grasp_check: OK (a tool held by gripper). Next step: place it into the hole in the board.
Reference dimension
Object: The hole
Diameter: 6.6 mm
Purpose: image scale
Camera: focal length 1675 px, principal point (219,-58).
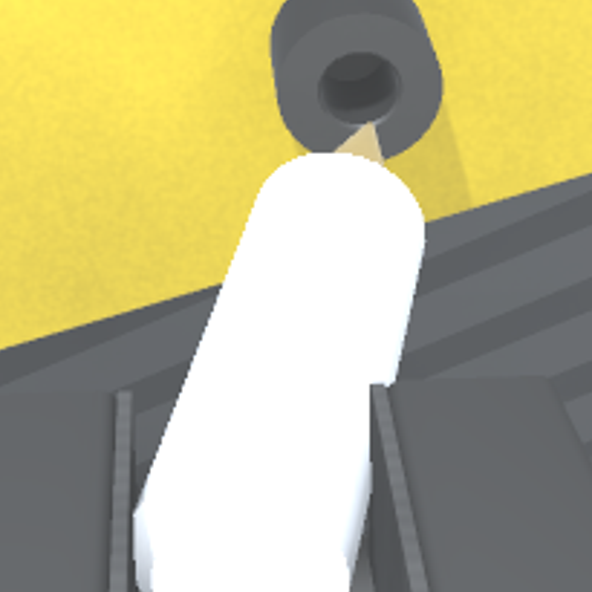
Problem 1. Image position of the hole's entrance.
(360,90)

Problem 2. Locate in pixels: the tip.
(369,126)

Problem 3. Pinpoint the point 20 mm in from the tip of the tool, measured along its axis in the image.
(326,269)

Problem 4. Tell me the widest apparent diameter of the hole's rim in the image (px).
79

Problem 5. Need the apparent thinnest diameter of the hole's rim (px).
70

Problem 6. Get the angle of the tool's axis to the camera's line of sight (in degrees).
31.4

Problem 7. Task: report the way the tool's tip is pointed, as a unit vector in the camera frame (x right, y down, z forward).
[0.23, -0.40, 0.89]

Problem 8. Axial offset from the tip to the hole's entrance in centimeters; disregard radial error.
0.7 cm

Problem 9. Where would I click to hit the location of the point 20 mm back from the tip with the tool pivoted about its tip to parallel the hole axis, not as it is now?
(403,256)

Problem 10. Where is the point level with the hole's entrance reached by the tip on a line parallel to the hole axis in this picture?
(360,90)

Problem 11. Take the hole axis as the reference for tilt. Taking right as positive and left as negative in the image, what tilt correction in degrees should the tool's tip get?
-15.7°

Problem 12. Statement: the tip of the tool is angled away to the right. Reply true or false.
true

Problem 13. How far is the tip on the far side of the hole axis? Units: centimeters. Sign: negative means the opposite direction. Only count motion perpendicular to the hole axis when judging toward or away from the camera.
0.0
